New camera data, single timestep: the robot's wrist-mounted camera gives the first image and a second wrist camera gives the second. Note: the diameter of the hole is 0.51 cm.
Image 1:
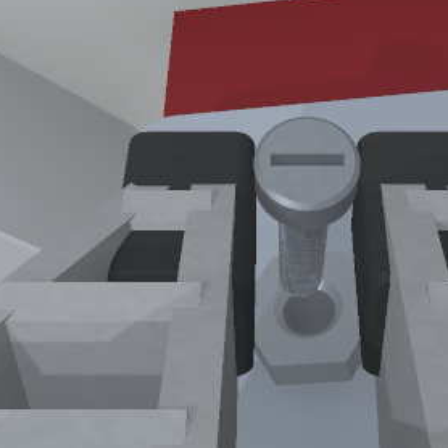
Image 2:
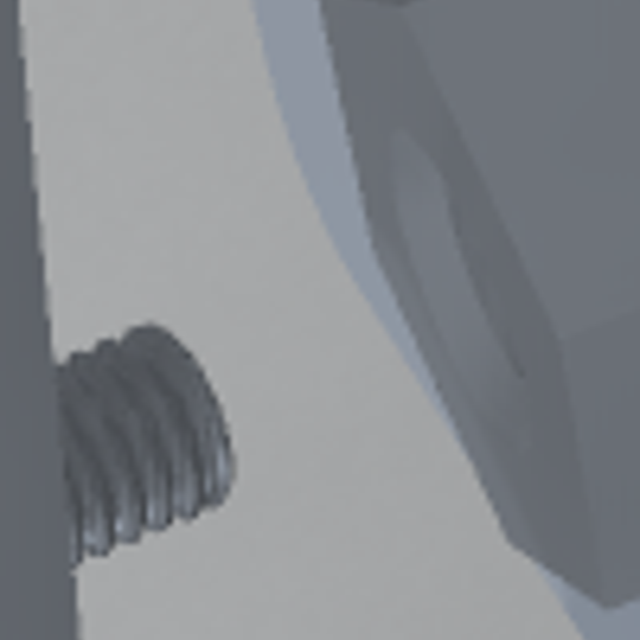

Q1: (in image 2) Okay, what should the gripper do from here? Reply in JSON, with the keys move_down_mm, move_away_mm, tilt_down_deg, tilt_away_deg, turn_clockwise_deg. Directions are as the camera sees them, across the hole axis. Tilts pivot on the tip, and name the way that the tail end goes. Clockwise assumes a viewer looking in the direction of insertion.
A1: {"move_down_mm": -0.2, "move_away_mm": 0.2, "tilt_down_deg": -1, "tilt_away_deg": 14, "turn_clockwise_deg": 0}
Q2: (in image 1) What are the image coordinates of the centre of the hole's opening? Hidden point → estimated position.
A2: x=308, y=307
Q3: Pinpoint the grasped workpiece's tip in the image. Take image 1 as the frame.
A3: x=300, y=277
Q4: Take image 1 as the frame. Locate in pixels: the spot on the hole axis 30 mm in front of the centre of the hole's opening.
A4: x=255, y=91
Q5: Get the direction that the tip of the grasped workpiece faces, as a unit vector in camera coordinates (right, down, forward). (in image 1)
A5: [0.00, 0.41, 0.91]
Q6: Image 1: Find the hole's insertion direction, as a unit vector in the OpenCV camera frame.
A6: [0.15, 0.57, 0.81]
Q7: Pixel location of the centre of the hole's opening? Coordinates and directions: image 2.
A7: x=458, y=291
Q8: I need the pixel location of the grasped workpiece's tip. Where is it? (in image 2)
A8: x=185, y=413
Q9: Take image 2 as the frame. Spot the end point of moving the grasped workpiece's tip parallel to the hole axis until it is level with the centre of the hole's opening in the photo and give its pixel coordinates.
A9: x=464, y=300
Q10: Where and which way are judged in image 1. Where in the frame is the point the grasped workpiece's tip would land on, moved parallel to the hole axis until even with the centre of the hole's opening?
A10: x=308, y=310
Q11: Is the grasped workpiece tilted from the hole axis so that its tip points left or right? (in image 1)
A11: Left
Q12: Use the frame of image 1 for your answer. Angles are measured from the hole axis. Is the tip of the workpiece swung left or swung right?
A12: It's swung left.
